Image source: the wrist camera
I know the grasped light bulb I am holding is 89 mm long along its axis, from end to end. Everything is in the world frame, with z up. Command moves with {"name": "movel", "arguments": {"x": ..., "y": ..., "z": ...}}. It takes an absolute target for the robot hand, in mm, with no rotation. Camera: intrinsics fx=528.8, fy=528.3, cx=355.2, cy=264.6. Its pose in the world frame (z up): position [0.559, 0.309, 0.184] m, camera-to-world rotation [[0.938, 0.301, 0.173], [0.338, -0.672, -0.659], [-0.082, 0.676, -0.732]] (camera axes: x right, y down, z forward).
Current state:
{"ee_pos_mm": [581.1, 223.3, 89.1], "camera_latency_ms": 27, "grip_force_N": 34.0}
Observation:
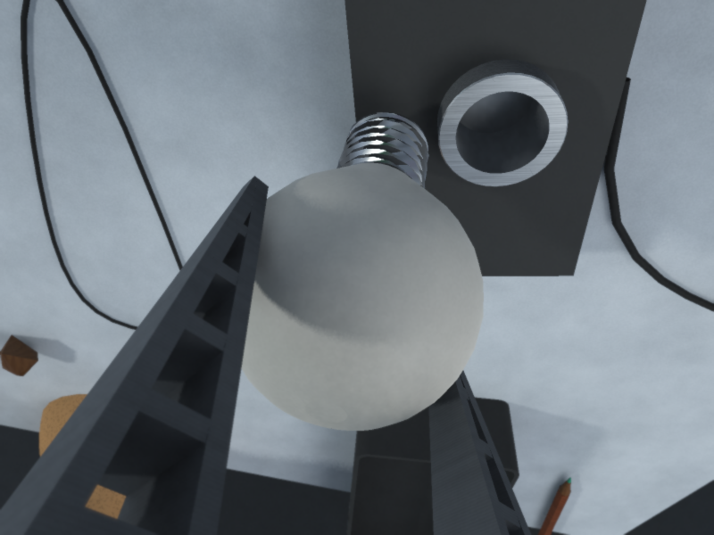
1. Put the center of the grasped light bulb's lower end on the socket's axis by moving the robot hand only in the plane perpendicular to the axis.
{"name": "movel", "arguments": {"x": 611.3, "y": 239.3, "z": 89.1}}
